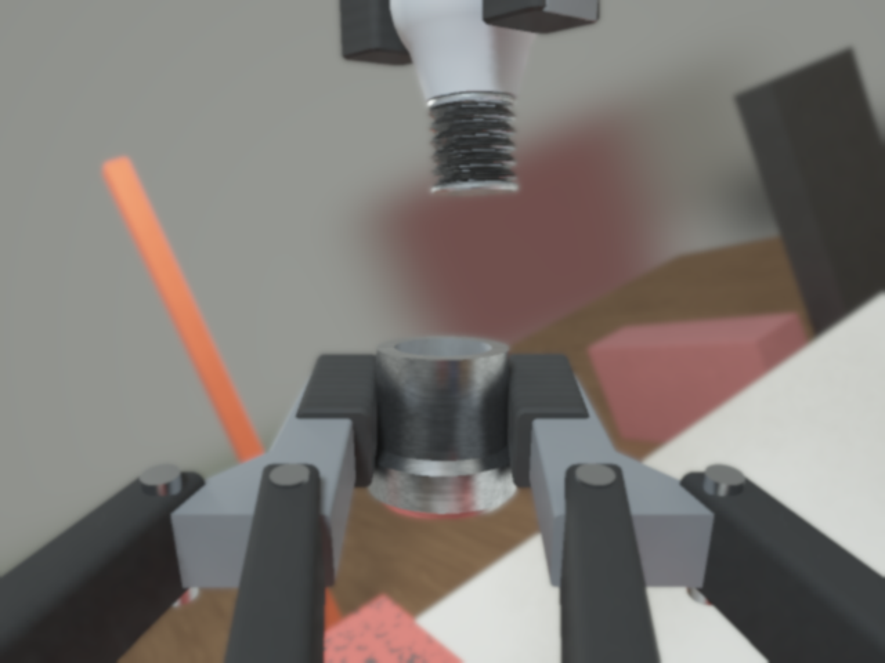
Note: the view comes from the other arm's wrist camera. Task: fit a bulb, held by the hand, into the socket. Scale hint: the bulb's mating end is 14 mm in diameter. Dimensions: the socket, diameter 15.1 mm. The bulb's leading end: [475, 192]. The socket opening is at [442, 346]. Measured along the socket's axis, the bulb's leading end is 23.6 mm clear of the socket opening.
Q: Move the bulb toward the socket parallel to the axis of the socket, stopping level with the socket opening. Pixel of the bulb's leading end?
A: [473, 342]

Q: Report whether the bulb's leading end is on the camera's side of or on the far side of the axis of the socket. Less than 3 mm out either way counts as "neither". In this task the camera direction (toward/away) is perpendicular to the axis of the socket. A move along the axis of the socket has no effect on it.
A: far side

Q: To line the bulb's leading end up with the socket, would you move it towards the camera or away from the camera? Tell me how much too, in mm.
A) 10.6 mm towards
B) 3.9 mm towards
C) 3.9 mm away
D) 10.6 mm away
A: B

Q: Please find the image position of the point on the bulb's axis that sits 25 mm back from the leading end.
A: [469, 25]

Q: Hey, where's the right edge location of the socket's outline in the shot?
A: [491, 347]

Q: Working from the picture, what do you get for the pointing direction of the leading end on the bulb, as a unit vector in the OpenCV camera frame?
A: [0.04, 0.99, 0.10]

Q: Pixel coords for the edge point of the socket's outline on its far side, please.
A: [443, 338]

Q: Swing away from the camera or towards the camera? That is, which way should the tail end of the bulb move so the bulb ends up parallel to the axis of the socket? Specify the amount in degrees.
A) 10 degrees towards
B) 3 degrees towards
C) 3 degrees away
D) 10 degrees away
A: B

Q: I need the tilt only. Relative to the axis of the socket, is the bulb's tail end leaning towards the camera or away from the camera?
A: away

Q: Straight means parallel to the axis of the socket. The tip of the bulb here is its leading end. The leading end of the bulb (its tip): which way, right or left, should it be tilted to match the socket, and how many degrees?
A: Left, 3°
